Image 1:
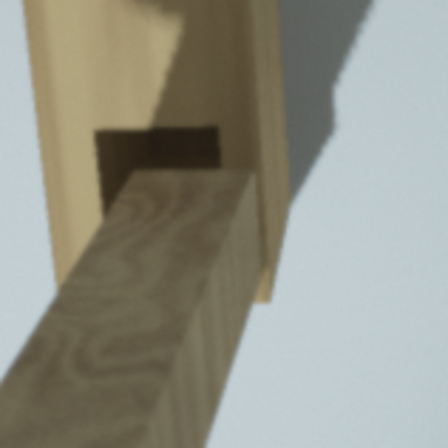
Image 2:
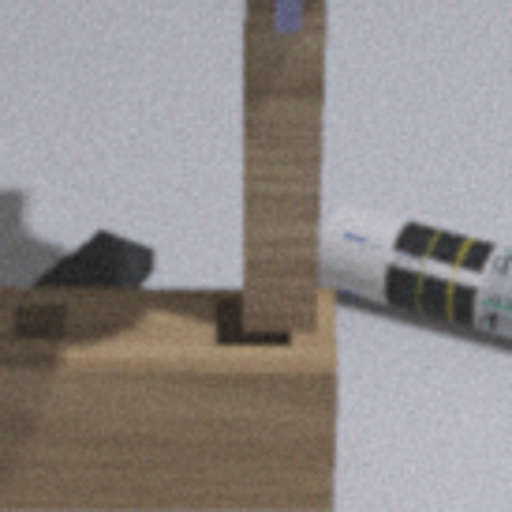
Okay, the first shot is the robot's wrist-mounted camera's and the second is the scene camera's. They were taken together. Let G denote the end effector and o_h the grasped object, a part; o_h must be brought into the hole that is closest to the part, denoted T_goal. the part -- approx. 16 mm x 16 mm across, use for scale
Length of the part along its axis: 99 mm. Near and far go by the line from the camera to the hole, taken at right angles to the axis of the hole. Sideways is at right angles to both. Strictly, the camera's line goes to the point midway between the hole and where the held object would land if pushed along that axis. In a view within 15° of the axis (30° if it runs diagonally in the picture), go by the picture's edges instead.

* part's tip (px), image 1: (198, 226)
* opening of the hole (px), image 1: (161, 186)
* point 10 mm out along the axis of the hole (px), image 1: (149, 212)
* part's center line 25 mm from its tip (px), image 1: (164, 299)
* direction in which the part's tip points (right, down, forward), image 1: [0.02, -0.34, 0.94]
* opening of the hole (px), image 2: (253, 322)
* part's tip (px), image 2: (279, 308)
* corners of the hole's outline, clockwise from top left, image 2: (214, 299), (290, 299), (292, 346), (214, 346)
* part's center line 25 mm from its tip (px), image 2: (280, 214)
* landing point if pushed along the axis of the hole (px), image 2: (279, 309)
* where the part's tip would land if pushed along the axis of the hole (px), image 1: (199, 225)

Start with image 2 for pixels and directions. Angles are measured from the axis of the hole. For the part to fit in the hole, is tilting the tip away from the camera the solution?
No

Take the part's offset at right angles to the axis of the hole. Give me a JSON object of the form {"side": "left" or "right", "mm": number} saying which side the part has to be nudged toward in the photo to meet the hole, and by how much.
{"side": "left", "mm": 5.6}

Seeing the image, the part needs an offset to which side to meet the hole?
The left

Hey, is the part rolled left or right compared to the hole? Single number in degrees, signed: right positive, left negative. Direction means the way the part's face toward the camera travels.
0

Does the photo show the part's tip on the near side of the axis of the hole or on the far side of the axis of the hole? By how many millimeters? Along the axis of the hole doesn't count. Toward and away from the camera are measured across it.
4.7 mm to the far side

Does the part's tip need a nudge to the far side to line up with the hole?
no
